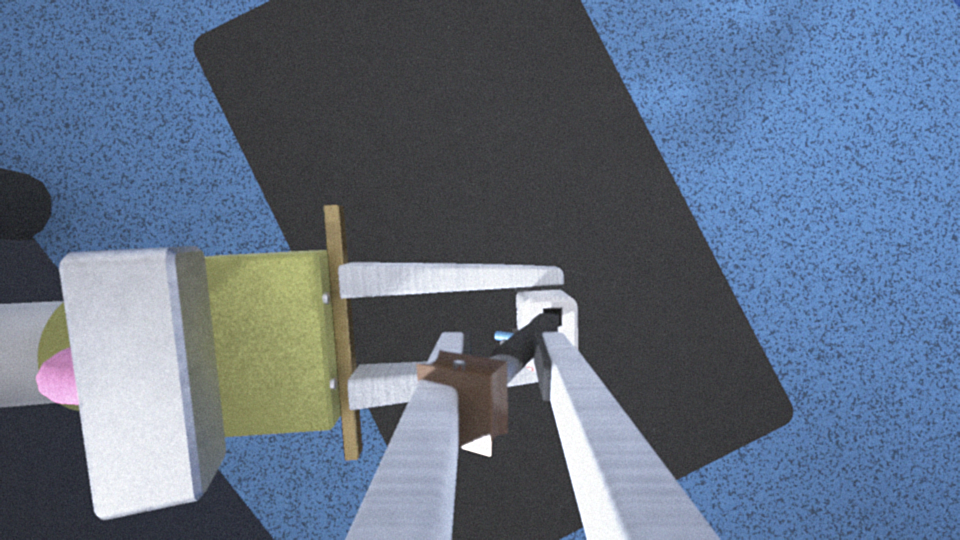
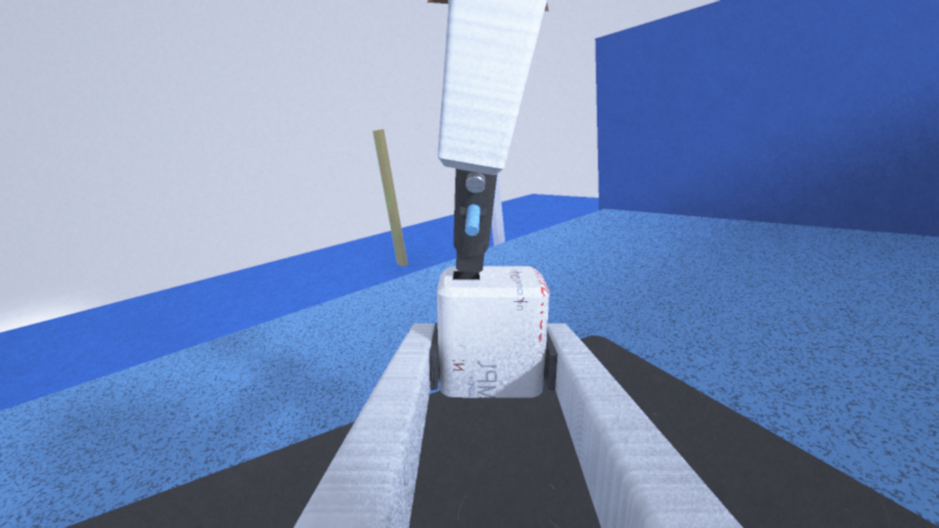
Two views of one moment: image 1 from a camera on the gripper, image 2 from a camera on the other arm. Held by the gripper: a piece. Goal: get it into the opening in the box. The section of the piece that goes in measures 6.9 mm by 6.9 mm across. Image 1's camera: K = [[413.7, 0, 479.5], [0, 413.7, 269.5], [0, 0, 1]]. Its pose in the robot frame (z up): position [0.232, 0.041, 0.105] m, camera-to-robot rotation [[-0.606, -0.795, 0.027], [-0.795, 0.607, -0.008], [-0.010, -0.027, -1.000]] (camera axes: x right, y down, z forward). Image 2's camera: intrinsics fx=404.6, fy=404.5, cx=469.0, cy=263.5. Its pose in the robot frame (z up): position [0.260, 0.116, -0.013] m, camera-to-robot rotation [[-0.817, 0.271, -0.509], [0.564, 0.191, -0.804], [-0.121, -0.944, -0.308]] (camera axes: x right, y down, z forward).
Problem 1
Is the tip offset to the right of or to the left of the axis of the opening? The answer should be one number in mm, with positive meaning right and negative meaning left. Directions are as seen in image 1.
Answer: -1
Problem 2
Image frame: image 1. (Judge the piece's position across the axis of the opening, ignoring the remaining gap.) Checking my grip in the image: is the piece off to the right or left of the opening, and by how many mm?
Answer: Left, 1 mm
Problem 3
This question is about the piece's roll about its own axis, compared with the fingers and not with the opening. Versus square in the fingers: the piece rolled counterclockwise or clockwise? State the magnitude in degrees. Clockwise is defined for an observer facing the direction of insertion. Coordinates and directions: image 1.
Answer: Counterclockwise, 1°
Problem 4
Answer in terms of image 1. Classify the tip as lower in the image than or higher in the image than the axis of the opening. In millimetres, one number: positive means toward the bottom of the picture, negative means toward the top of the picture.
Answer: 1
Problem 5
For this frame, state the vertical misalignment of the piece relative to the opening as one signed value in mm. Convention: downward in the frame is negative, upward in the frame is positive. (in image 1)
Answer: -1 mm
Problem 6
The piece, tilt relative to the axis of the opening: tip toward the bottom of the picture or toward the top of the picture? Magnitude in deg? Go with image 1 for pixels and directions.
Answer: Up, 4°
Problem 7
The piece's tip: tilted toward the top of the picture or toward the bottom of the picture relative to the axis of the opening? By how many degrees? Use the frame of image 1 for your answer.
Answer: Up, 4°
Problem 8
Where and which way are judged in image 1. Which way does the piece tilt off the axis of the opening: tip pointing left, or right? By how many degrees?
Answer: Right, 27°
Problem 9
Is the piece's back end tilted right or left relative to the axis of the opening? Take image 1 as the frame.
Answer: Left
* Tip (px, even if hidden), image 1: [550, 321]
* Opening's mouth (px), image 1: [552, 317]
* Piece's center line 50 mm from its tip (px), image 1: [492, 373]
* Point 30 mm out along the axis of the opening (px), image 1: [569, 338]
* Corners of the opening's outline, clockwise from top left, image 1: [542, 307], [562, 307], [562, 326], [542, 327]
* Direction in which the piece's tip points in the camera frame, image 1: [0.45, -0.16, 0.88]
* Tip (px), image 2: [469, 265]
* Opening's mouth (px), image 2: [466, 275]
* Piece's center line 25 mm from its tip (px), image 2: [475, 185]
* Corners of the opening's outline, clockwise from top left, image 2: [453, 270], [479, 271], [480, 280], [452, 280]
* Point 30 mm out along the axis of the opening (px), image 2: [466, 160]
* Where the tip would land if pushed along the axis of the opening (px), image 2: [469, 276]
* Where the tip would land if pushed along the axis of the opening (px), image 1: [549, 319]
